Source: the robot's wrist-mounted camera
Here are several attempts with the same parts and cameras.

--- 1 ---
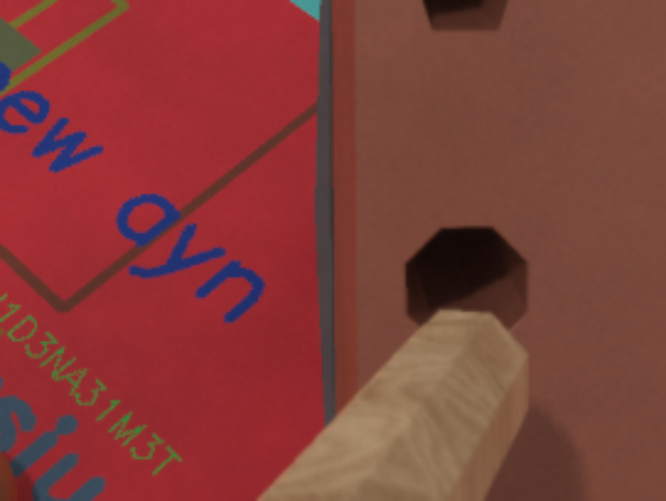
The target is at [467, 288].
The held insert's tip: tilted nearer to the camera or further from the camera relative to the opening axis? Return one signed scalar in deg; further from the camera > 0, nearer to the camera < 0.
+14

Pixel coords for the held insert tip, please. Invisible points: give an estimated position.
[466, 375]

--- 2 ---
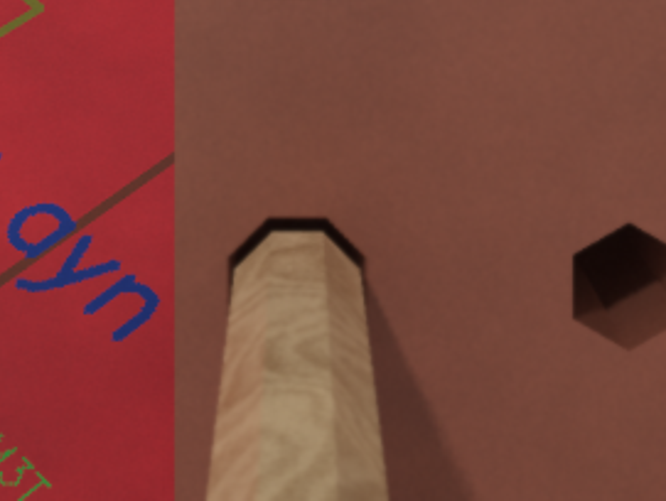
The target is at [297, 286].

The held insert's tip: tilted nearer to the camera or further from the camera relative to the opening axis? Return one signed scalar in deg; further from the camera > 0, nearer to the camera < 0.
0

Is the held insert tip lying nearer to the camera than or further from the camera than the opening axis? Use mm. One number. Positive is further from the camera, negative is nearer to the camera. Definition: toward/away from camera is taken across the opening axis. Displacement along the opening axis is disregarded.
0.0

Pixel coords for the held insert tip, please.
[297, 292]

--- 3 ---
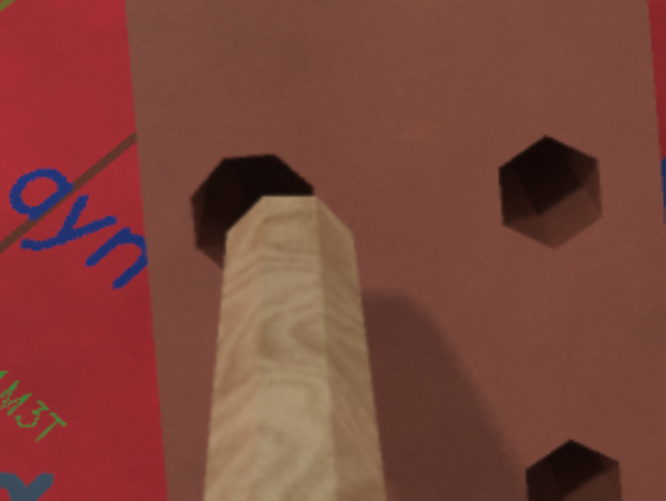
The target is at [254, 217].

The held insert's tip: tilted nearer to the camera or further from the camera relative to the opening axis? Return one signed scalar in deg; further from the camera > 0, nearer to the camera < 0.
-2

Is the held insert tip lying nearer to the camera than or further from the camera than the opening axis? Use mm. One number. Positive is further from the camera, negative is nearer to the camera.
-3.2

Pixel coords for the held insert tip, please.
[289, 255]

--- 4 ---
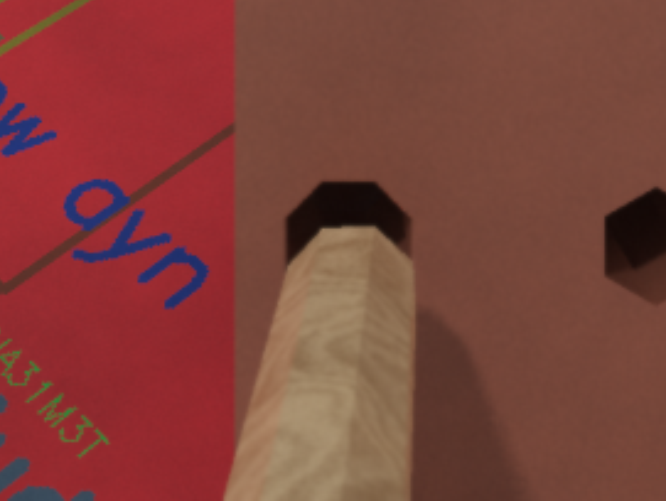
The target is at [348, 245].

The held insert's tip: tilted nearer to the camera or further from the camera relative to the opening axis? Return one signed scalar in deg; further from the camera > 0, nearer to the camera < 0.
0

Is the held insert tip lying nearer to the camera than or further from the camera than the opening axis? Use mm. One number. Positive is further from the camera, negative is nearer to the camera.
-0.4

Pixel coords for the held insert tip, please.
[352, 287]

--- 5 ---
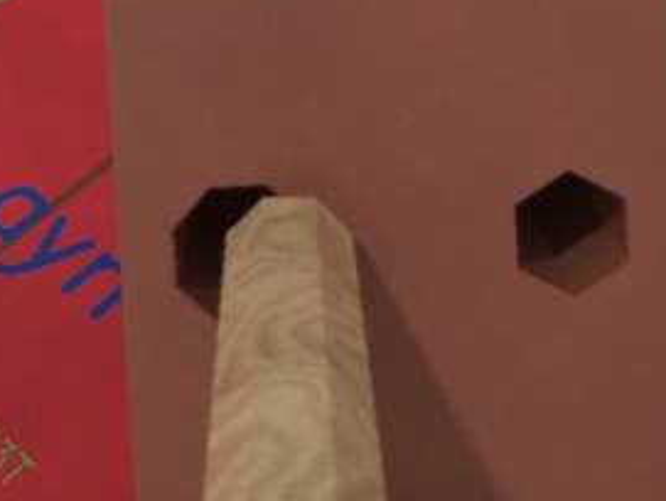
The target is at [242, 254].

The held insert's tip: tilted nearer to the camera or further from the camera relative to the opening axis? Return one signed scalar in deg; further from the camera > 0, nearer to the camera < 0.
-3

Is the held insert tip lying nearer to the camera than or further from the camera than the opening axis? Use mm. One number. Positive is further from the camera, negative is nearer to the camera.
-1.1

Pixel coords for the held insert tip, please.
[289, 256]

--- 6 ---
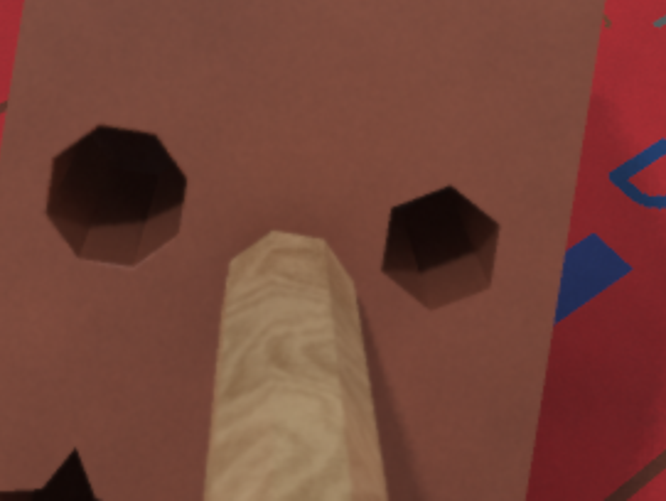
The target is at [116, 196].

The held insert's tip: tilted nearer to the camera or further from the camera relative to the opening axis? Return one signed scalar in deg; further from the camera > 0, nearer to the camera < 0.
0

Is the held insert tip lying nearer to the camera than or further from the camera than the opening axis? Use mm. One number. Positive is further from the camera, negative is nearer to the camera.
+7.4

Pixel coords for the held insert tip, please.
[287, 294]

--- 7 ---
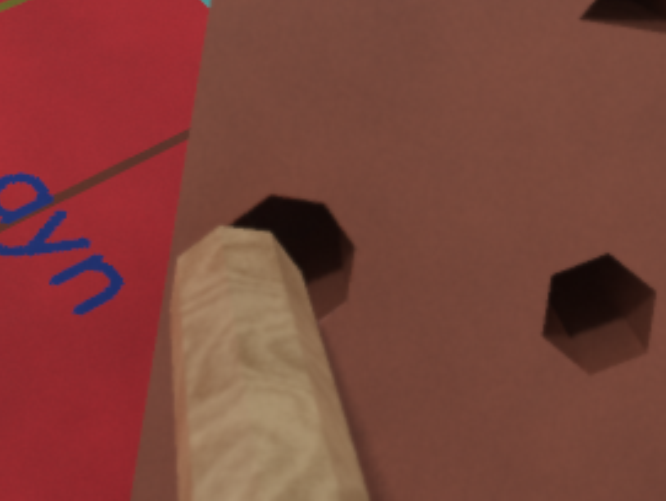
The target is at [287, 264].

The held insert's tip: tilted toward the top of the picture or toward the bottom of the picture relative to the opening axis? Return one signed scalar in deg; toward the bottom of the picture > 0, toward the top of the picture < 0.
-2

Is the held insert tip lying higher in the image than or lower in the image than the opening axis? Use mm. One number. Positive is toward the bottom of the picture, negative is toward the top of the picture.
-0.4

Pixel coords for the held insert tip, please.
[235, 288]

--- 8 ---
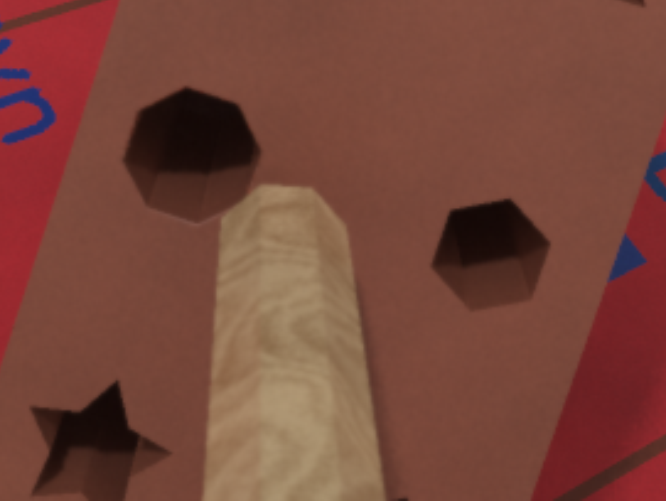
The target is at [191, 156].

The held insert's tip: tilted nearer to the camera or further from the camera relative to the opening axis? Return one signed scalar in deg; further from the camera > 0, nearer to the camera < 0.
0

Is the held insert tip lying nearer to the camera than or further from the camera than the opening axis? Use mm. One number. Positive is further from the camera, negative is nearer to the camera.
+4.2

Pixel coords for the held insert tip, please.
[281, 244]
